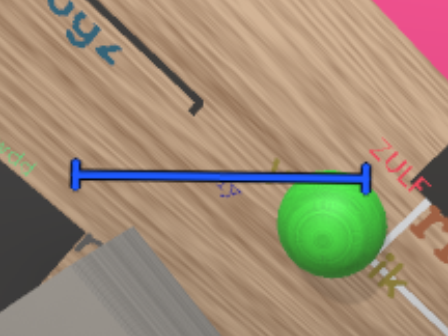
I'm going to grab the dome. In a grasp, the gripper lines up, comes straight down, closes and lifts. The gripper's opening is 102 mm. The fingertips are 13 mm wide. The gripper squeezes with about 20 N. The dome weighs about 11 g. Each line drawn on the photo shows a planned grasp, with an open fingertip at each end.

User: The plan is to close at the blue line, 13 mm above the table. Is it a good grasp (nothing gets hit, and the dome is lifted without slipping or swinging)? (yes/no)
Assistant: no
